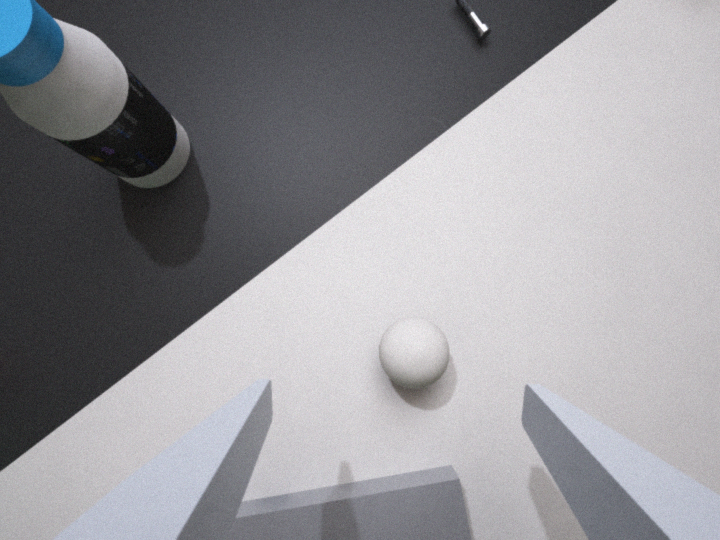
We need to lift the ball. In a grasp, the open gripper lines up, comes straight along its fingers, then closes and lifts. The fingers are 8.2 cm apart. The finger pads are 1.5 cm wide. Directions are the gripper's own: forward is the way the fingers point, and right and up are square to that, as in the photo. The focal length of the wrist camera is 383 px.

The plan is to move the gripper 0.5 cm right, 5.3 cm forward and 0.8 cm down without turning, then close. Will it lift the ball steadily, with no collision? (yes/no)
yes
